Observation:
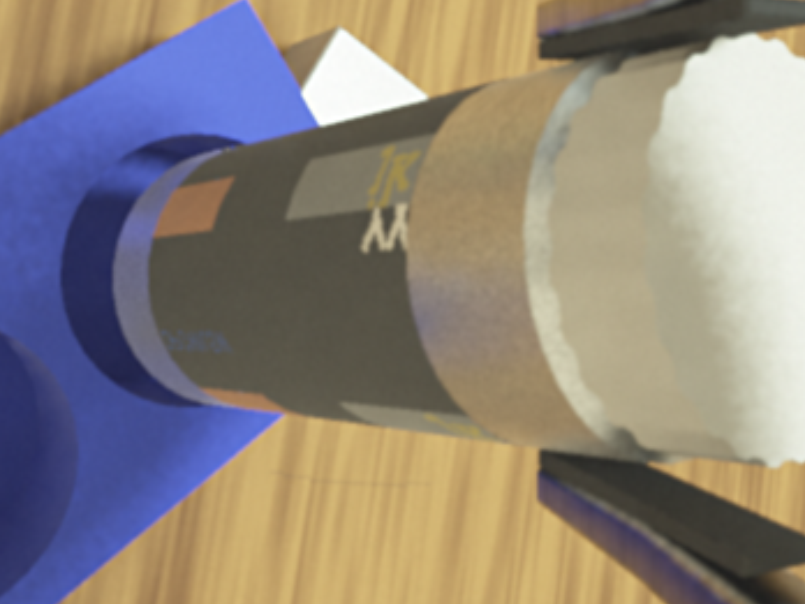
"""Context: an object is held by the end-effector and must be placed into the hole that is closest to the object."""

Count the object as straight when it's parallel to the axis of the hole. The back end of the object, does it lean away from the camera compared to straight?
Yes
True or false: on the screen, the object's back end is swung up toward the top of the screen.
True
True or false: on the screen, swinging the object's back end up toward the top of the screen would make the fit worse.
True
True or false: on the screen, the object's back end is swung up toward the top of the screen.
True
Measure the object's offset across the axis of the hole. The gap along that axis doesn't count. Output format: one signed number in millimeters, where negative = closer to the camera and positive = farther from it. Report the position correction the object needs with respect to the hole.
-2
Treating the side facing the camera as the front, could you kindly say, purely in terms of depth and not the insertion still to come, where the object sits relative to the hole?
Behind it
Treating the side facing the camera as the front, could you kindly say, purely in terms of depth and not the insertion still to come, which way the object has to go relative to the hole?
Toward the front
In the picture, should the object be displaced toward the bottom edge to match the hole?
No
